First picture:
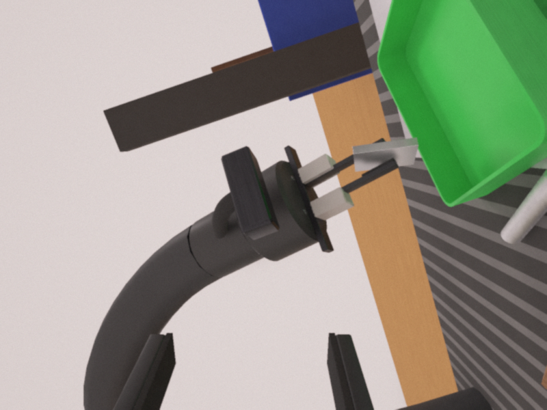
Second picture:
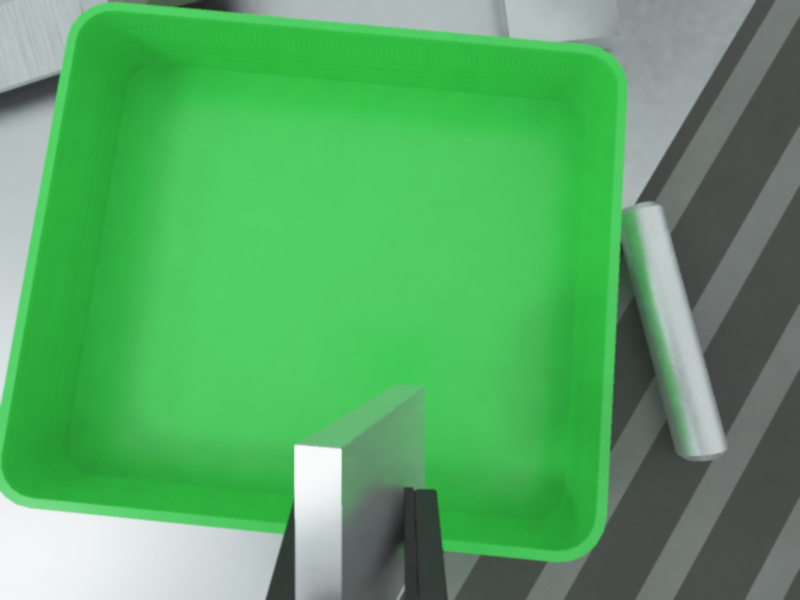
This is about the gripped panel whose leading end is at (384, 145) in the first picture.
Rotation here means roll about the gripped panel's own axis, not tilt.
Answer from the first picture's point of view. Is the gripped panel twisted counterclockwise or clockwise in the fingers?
clockwise
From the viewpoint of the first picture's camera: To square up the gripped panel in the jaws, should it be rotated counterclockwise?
yes
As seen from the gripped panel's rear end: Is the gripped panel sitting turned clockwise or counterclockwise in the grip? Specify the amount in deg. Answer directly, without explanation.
16° counterclockwise
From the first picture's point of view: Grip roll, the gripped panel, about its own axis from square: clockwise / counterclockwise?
clockwise
